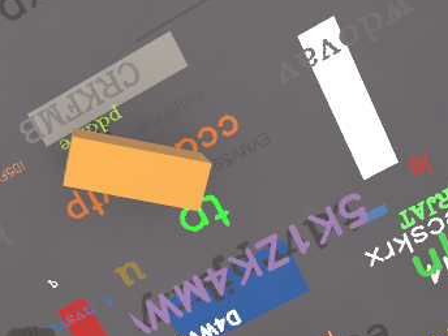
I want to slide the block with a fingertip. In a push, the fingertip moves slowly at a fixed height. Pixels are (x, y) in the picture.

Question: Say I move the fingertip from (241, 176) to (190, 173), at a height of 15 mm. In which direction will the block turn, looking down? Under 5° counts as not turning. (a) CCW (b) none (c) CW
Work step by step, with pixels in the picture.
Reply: In the picture, it goes mostly left.
The center of mass is at (134, 168).
The push's line passes through the center of mass.
Pushing left, through the center of mass, slides it with almost no turn.
Answer: b
